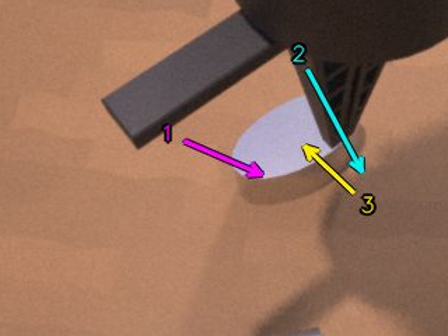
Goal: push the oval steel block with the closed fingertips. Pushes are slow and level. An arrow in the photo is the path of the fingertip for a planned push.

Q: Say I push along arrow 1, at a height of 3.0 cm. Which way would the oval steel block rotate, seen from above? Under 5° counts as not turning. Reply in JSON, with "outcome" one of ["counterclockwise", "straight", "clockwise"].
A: {"outcome": "counterclockwise"}
